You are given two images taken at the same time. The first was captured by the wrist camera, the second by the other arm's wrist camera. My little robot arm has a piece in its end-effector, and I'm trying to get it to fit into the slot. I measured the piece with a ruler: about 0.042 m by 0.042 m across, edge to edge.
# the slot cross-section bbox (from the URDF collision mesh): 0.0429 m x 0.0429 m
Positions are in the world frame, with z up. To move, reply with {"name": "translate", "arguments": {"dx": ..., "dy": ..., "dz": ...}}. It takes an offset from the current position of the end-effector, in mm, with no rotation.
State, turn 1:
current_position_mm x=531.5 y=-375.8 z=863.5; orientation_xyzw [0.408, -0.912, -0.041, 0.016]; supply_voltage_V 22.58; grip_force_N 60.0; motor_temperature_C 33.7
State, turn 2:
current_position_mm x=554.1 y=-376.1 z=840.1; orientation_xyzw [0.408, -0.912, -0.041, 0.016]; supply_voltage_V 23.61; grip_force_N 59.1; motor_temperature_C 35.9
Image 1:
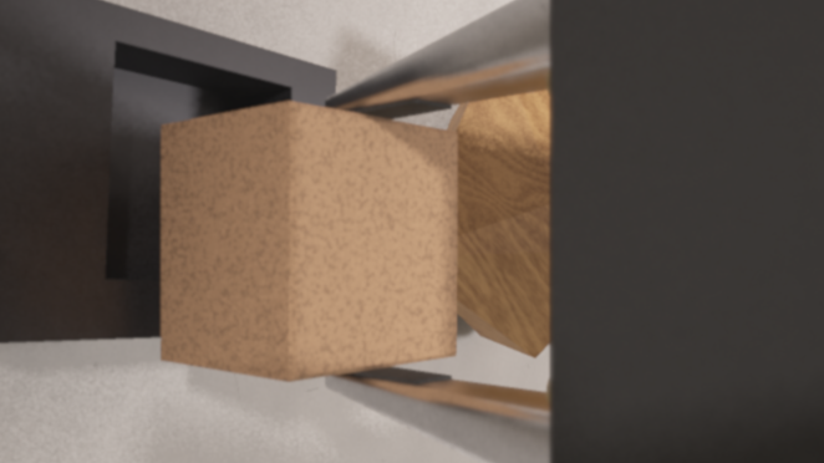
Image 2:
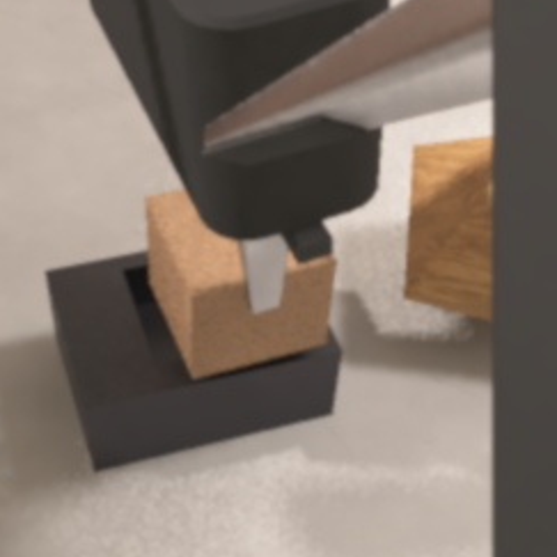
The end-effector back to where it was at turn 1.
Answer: {"name": "translate", "arguments": {"dx": -22.6, "dy": 0.3, "dz": 23.4}}
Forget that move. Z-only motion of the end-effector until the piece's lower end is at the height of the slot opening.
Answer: {"name": "translate", "arguments": {"dx": 0.0, "dy": 0.0, "dz": -6.0}}
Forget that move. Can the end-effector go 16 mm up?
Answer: {"name": "translate", "arguments": {"dx": 0.0, "dy": 0.0, "dz": 16.0}}
